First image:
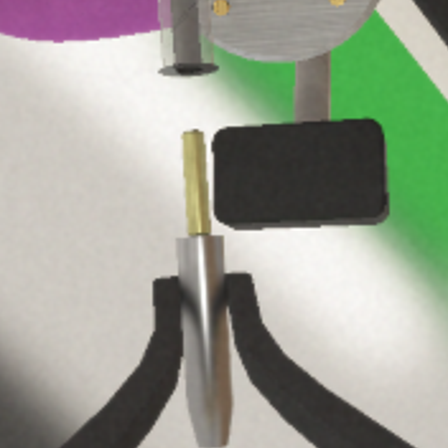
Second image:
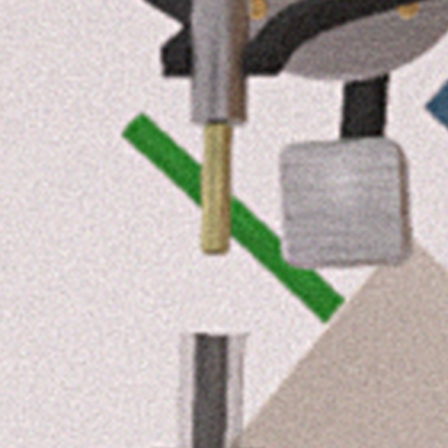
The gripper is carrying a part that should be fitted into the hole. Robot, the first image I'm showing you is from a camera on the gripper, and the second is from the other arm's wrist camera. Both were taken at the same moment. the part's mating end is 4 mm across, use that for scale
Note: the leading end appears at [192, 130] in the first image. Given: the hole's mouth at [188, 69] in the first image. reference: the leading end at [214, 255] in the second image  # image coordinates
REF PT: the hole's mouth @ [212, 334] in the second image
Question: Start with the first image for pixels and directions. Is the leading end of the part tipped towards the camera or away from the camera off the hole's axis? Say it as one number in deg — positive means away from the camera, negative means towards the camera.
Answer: 0
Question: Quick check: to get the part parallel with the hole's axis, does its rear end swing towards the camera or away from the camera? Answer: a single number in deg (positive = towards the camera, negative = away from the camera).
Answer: 0
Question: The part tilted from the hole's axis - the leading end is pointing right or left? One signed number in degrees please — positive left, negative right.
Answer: 0
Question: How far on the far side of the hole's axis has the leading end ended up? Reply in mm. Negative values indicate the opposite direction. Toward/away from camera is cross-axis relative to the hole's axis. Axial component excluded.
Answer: 0.0
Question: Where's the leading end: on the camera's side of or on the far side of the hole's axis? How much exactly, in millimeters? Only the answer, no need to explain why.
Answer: 0.0 mm
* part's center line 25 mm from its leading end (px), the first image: [202, 279]
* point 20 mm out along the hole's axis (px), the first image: [196, 186]
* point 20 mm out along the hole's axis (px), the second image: [216, 185]
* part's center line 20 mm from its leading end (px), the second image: [218, 108]
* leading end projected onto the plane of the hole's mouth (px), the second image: [212, 334]
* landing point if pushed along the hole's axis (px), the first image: [188, 69]
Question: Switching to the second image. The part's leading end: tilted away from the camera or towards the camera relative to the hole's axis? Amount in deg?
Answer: 0°
